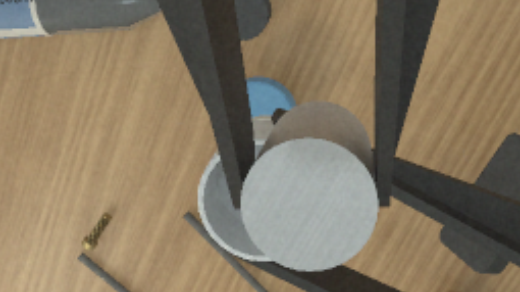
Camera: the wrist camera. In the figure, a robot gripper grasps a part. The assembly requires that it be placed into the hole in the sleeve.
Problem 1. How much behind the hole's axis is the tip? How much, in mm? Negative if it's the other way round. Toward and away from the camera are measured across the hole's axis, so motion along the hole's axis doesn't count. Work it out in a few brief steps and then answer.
Tip at (319, 153), hole at (261, 202)
Gap along the axis ≈ 0.7 mm
Pushed straight in, it lands at (319, 153)
Its miss has a component of 59.5 px toward the viewer
Scale that way ≈ 3.47 px/mm
Offset = 59.5 / 3.47 = 17.1 mm
Answer: -17.1
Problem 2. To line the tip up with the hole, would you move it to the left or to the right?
left
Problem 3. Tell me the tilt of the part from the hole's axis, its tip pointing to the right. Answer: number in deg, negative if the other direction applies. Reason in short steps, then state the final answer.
Tip at (319, 153)
50 mm back along its center line: (310, 200)
If it were straight, that would be at (315, 208)
The difference has a component of 6.2 px to the left
At about 4.65 px/mm, that's 6.2 / 4.65 = 1.3 mm
Its rear end leans asin(1.3 / 50) = 1° that way, so its tip points to the right
Answer: +1
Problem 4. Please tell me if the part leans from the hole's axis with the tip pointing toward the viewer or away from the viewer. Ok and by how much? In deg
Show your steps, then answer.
If it were straight, the part would be seen about 14° from end-on
It's seen about 12° from end-on
Its rear end leans 14 - 12 = 2° toward the viewer, so its tip points away from the viewer
Answer: away, 2°
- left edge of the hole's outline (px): (203, 190)
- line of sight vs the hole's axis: 18°
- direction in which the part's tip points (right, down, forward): [0.00, -0.31, 0.95]
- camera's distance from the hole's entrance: 22.4 cm
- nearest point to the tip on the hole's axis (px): (261, 202)
